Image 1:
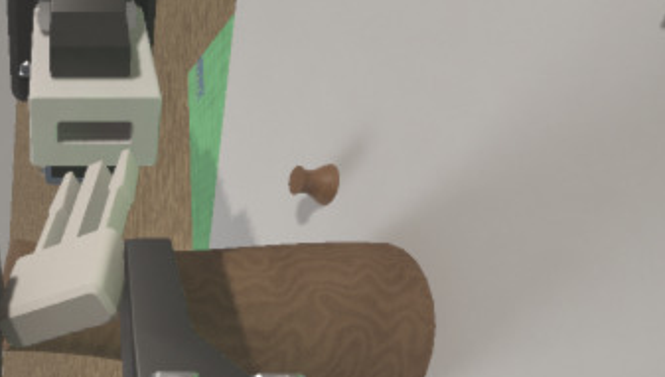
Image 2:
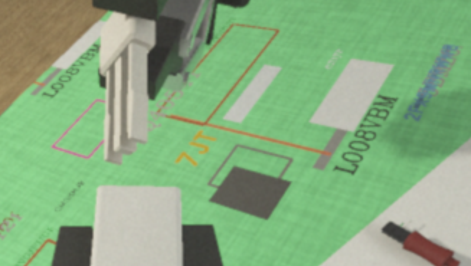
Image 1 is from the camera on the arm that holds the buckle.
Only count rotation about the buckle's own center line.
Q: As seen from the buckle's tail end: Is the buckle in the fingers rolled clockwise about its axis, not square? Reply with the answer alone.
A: no
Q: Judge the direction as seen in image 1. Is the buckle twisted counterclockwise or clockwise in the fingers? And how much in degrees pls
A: counterclockwise, 30 deg
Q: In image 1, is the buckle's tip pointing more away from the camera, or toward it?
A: away
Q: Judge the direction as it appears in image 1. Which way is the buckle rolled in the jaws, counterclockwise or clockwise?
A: counterclockwise
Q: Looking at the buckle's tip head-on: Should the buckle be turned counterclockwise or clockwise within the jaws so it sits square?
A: counterclockwise
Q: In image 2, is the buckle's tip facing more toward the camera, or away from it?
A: toward
